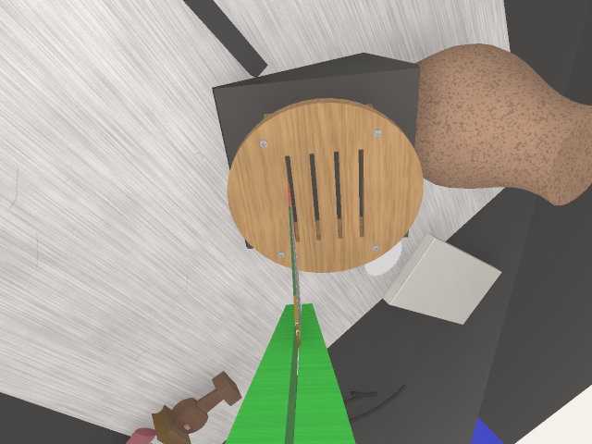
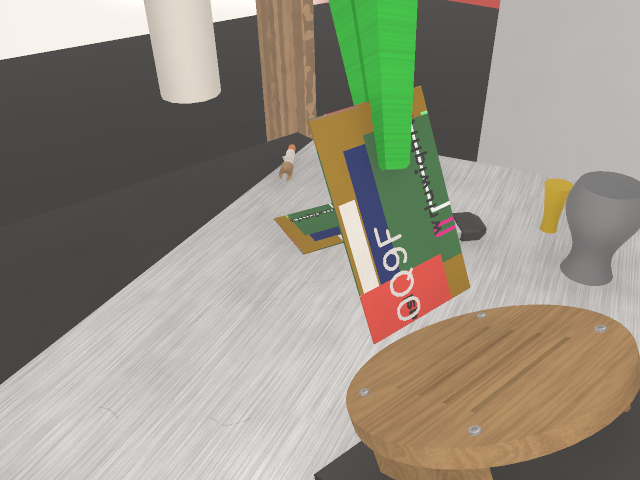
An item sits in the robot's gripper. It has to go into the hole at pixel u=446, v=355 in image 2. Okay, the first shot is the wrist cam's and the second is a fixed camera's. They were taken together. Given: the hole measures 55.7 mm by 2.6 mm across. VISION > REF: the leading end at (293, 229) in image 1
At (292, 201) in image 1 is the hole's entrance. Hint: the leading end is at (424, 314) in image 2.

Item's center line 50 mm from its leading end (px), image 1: (297, 299)
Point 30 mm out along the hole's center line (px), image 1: (291, 233)
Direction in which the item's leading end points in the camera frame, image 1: [-0.04, -0.56, 0.83]
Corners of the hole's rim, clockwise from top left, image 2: (395, 387), (487, 326), (491, 326), (399, 389)
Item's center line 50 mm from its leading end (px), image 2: (392, 195)
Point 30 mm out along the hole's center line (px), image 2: (425, 288)
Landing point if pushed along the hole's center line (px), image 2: (439, 360)
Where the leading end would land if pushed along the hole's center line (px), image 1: (293, 208)

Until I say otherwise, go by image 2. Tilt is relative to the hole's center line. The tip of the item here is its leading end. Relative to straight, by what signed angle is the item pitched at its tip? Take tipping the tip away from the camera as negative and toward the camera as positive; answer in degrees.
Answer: -3°

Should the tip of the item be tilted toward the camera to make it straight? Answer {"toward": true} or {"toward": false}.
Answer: {"toward": true}

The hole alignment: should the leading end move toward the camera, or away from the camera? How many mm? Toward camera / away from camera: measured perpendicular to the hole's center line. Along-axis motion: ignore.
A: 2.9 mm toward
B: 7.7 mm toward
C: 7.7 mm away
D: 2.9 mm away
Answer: D

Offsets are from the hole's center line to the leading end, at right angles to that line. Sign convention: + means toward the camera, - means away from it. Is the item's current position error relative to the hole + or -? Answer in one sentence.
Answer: The error is +.

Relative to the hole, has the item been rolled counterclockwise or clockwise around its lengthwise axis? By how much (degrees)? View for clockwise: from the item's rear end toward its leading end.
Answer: Clockwise, 1°

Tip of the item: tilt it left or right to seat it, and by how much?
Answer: Right by 2°

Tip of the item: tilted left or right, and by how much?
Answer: Left by 2°
